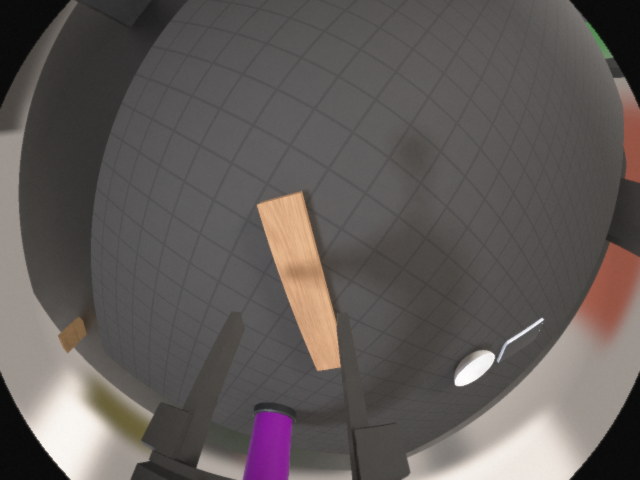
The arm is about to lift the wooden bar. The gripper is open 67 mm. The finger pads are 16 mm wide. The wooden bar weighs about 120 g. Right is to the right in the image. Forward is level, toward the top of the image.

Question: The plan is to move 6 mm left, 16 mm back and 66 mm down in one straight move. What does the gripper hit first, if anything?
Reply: Nothing

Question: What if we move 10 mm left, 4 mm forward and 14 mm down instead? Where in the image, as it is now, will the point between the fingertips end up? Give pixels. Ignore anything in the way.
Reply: [277, 304]
